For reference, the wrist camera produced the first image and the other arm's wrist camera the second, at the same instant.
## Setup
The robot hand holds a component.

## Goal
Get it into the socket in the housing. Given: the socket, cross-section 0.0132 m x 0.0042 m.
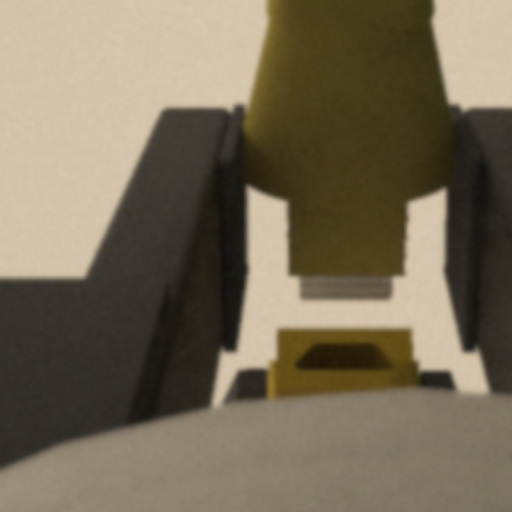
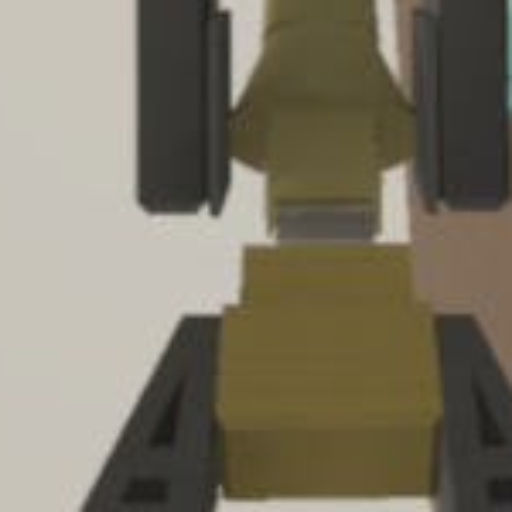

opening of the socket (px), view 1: [345, 356]
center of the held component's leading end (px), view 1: [345, 291]
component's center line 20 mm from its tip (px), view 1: [347, 180]
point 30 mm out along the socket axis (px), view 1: [348, 210]
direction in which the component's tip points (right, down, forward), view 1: [0.00, 0.75, 0.66]
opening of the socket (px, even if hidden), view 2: [325, 273]
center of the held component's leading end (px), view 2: [324, 250]
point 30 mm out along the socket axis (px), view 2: [322, 100]
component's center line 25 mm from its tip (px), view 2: [322, 127]
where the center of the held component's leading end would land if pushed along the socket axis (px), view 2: [325, 303]
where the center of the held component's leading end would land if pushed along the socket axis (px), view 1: [344, 327]

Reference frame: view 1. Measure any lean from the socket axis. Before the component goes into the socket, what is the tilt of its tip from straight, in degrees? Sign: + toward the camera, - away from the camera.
+5°

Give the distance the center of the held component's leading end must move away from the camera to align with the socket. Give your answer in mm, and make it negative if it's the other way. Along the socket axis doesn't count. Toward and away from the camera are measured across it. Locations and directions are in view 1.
-4.6

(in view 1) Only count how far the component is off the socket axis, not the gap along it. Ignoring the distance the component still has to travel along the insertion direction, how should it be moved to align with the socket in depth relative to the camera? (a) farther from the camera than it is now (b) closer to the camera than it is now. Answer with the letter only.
b

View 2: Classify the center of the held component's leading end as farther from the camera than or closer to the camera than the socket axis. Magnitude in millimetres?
4.6 mm farther

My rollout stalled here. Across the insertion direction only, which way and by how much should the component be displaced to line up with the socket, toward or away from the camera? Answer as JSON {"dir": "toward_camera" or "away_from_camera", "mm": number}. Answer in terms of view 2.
{"dir": "toward_camera", "mm": 4.6}
